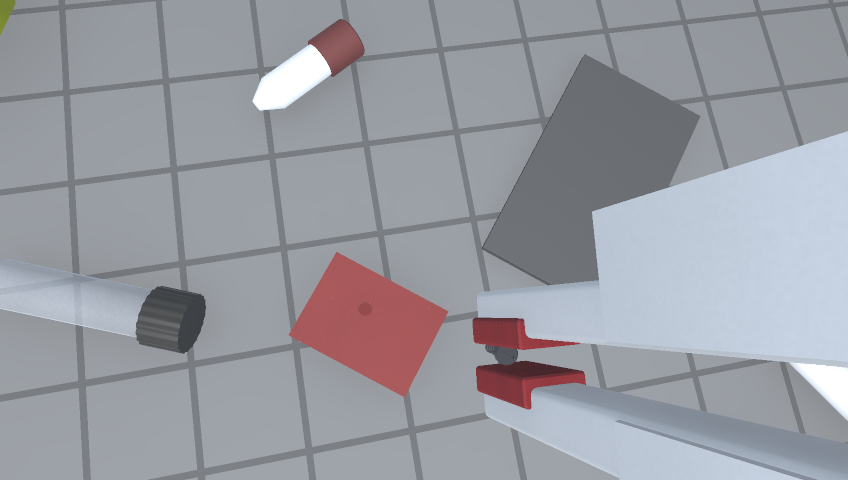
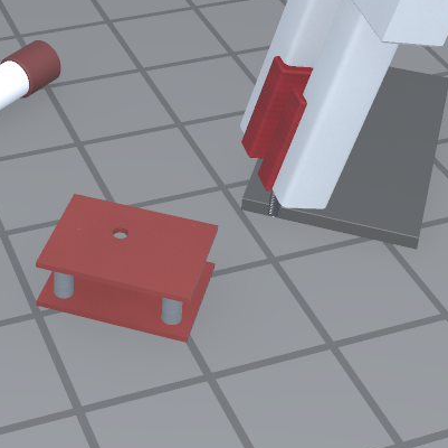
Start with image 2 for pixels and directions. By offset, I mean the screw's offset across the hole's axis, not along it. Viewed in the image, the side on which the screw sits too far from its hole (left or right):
Right
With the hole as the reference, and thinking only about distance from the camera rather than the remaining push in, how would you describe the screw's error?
Closer to the camera than the target
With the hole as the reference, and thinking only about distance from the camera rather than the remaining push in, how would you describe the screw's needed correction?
Further from the camera
